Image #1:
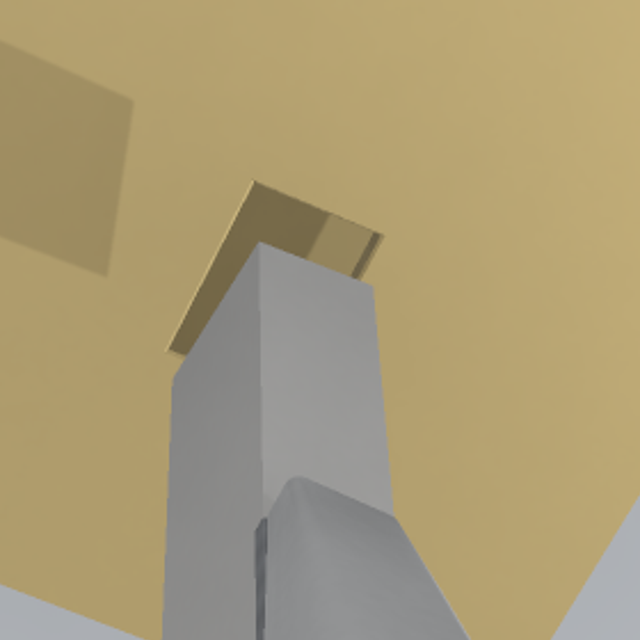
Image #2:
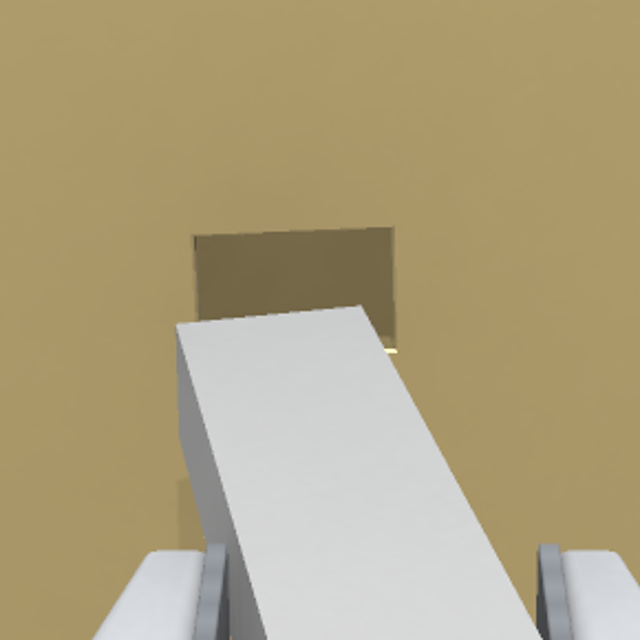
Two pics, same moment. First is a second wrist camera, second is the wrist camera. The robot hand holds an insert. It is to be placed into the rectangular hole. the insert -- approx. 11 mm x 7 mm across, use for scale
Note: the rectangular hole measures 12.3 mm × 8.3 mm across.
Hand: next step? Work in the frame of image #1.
Tilt the insert's back end 11.0 degrees to the near side, pivoting on its tip. Move the insert 1.8 mm to the far side. Then guide it straight in.
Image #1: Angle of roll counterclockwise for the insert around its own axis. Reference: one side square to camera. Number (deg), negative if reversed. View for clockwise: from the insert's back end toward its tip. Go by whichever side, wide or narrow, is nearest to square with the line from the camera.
-27.7
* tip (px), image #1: (271, 333)
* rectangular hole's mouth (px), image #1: (273, 294)
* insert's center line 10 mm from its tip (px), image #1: (274, 463)
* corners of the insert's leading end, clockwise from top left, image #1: (258, 241), (373, 285), (282, 420), (172, 379)
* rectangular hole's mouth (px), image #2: (295, 294)
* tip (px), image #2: (270, 371)
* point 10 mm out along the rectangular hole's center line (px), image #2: (295, 375)
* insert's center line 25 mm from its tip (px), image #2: (357, 594)
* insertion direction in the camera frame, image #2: [-0.05, -0.24, 0.97]
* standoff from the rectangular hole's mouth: 7.6 mm
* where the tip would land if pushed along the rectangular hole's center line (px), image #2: (271, 310)
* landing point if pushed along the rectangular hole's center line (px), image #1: (269, 267)
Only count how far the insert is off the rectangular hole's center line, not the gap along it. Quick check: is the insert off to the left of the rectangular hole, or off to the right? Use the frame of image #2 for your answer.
It's off to the left.
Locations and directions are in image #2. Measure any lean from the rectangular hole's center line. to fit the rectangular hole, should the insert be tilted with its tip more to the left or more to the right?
right
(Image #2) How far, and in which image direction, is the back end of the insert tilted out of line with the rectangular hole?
9.8° to the right
